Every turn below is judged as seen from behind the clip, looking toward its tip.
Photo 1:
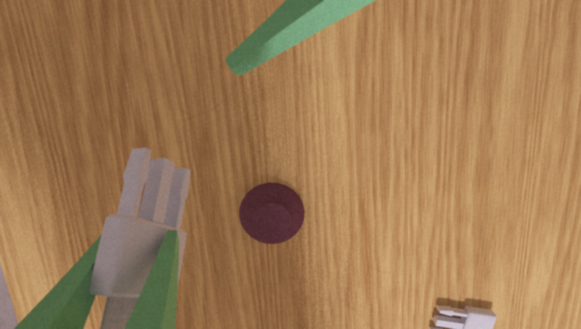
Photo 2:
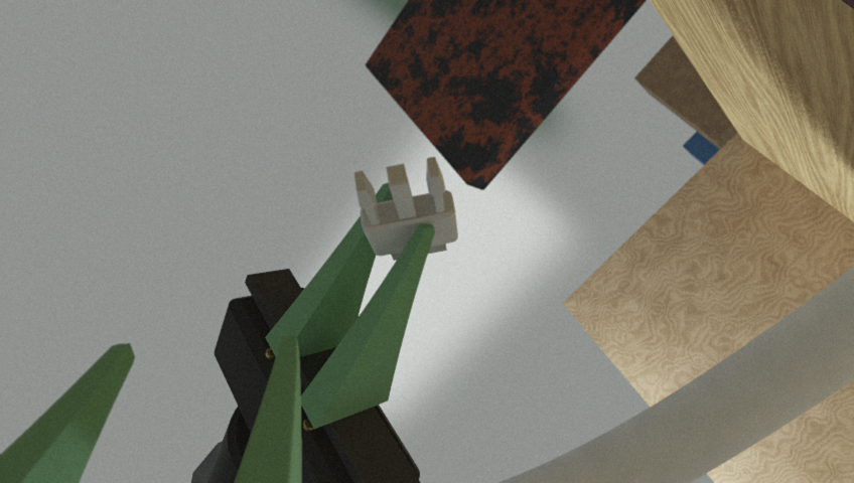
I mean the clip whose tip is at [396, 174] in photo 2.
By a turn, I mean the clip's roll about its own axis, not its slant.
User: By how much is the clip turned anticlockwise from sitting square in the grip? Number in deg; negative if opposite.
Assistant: 25
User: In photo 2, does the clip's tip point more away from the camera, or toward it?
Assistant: Toward
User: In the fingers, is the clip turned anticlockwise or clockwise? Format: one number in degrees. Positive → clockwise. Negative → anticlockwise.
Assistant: -25
